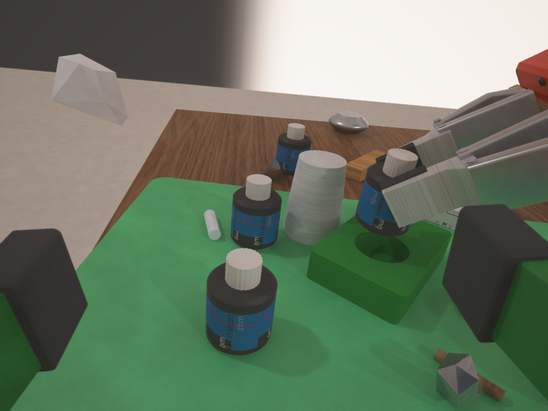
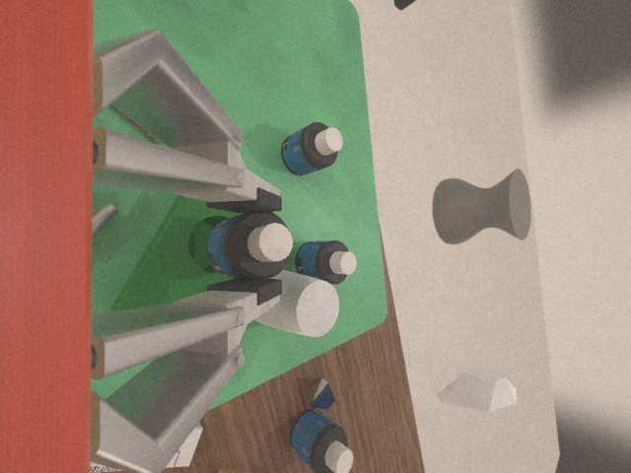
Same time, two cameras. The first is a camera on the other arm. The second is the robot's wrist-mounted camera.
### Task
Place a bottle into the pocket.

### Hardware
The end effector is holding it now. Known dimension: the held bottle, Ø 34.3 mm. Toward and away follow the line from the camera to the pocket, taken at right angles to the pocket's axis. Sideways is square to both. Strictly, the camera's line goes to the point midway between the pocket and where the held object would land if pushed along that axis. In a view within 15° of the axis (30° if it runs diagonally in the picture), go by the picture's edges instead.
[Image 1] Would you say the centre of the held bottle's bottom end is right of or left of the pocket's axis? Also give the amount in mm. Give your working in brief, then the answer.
Leading end at (381,222), pocket at (381,246)
Gap along the axis ≈ 16.1 mm
Pushed straight in, it lands at (375,243)
Its miss has a component of 6.7 px left
Scale that way ≈ 1.59 px/mm
Offset = 6.7 / 1.59 = 4.2 mm
Final answer: Left, 4.2 mm

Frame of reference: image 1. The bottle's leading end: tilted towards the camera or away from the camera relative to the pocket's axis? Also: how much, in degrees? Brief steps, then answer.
If it were straight, the bottle would be seen about 63° from end-on
It's seen about 60° from end-on
Its back end leans 63 - 60 = 3° towards the camera, so its leading end points away from the camera
Final answer: Away, 3°

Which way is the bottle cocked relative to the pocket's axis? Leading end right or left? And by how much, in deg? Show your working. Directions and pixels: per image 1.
Leading end at (381,222)
30 mm back along its center line: (394,181)
If it were straight, that would be at (393,179)
The difference has a component of 1.8 px right
At about 1.73 px/mm, that's 1.8 / 1.73 = 1.0 mm
Its back end leans asin(1.0 / 30) = 2° that way, so its leading end points left
Final answer: Left, 2°

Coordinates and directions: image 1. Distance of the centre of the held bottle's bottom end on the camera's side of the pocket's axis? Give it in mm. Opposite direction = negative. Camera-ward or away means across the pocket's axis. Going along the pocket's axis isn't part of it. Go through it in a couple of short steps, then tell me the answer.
Image 1: leading end at (381,222), pocket at (381,246)
Image 2: leading end at (235,248), pocket at (219,244)
Let g be the gap along the axis, d the offset away from image 1's camera, and s the offset to the right in image 1
s ≈ -4.2 mm
In image 1 it looks 14.6 mm out along the axis: 0.86 g + 0.51 d = 14.6
In image 2 it looks 2.4 mm across the axis (down is positive): 0.98 d - 0.22 s = 2.4
Solving: g = 16.1 mm, d = 1.5 mm
Final answer: -1.5
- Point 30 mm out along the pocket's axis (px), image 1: (393,206)
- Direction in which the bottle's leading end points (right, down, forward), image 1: [-0.12, 0.85, 0.52]
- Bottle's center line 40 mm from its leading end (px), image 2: (268,243)
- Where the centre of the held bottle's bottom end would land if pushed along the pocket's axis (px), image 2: (225,248)

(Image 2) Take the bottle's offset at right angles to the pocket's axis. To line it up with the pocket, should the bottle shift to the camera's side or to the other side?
the camera's side
